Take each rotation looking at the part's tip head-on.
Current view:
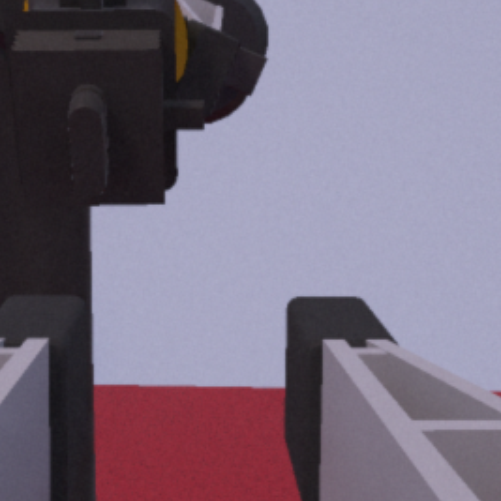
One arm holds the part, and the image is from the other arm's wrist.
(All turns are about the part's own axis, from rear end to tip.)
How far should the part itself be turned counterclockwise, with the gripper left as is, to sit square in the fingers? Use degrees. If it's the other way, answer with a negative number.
-25
